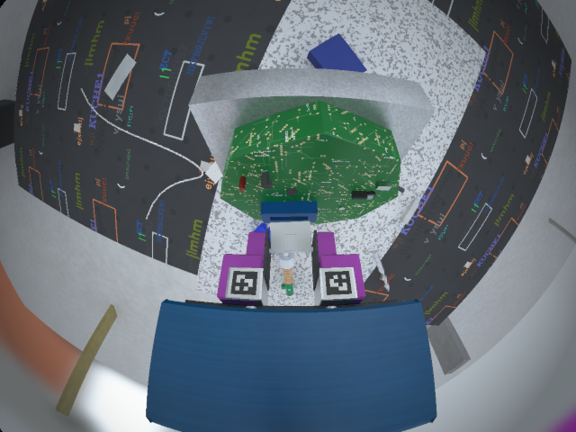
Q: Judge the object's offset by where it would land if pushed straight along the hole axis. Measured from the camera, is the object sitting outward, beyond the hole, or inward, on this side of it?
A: Inward
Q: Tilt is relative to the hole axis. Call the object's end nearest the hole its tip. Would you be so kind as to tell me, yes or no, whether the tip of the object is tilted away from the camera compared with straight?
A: No
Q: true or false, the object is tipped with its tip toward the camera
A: true
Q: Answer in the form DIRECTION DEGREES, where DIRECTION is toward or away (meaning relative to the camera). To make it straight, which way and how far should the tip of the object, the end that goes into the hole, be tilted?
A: away 4
